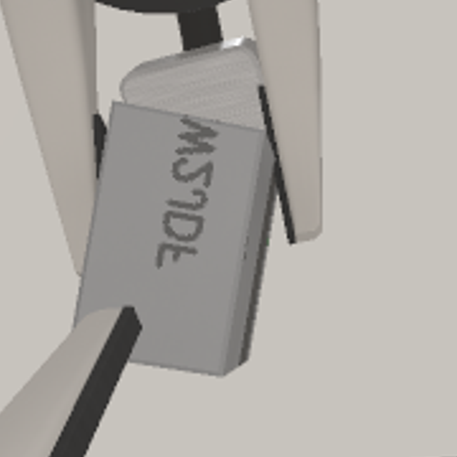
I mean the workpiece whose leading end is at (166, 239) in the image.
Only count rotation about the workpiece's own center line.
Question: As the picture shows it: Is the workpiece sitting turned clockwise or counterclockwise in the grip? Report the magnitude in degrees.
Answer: 22° clockwise
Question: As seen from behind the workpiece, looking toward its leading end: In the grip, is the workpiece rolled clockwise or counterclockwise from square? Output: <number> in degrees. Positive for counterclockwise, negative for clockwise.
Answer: +22
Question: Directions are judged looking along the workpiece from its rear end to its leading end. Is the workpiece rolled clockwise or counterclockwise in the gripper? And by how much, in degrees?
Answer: 22° counterclockwise
